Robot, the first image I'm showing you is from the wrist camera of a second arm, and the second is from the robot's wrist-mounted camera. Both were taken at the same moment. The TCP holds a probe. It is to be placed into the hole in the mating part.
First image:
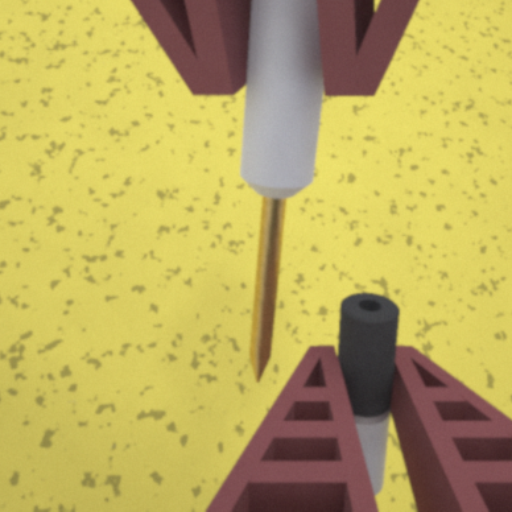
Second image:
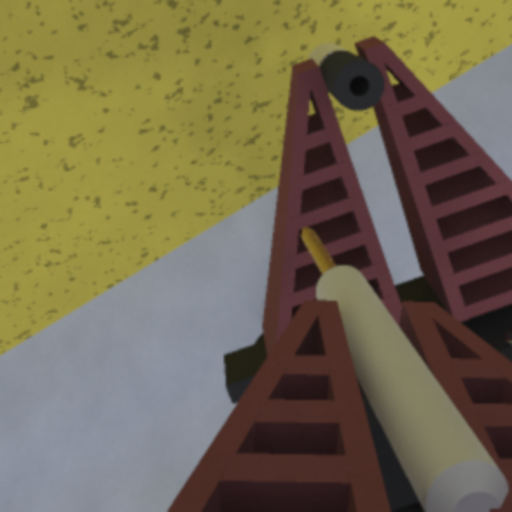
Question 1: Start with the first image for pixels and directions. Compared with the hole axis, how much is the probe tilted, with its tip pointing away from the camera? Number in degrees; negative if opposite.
1.0
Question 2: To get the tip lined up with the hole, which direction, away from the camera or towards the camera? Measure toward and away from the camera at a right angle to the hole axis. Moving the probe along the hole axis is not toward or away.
away
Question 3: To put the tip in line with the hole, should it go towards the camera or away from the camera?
away
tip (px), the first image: (257, 381)
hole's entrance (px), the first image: (369, 305)
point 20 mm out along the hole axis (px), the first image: (377, 206)
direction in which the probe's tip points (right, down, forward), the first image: [-0.08, 0.94, 0.33]
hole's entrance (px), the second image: (359, 86)
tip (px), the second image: (304, 227)
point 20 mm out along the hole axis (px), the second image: (382, 102)
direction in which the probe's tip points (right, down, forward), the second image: [-0.12, -0.16, 0.98]
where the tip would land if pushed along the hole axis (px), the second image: (302, 224)
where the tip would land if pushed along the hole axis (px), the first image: (257, 393)
